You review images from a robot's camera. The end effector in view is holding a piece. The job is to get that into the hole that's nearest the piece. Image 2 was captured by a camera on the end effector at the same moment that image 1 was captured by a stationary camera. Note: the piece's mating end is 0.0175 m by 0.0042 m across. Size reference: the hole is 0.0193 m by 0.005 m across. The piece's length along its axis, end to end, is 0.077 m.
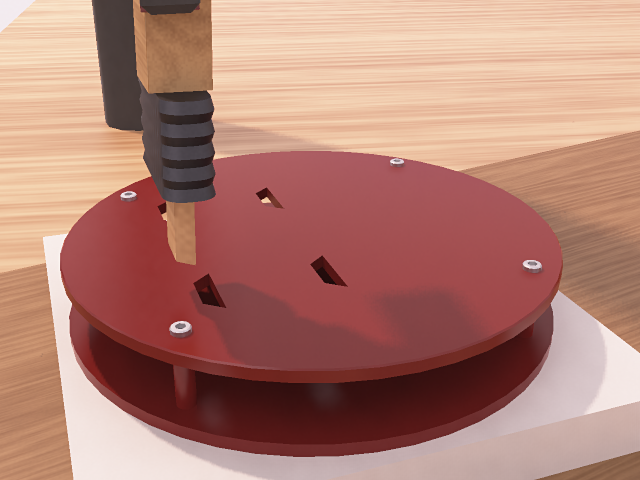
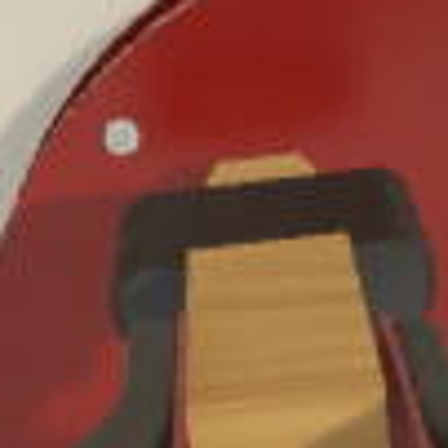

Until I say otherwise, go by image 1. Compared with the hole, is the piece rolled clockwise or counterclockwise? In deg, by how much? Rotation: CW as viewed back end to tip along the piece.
0.2° clockwise
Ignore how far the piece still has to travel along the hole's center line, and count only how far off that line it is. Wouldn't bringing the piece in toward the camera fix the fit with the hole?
Yes
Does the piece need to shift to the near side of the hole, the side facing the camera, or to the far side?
near
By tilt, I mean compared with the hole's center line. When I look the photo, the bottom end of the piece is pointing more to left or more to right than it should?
left
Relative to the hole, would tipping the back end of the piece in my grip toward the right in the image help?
No
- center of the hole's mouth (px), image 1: (207, 291)
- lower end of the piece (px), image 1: (180, 251)
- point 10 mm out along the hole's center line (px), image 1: (205, 256)
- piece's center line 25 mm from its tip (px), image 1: (176, 155)
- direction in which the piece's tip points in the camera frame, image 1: [-0.04, 0.91, 0.42]
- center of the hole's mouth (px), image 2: (246, 188)
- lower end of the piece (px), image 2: (259, 171)
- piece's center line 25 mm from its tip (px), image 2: (267, 241)
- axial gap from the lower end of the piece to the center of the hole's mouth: 11 mm
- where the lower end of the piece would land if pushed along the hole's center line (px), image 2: (257, 148)
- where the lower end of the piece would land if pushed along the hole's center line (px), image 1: (183, 291)
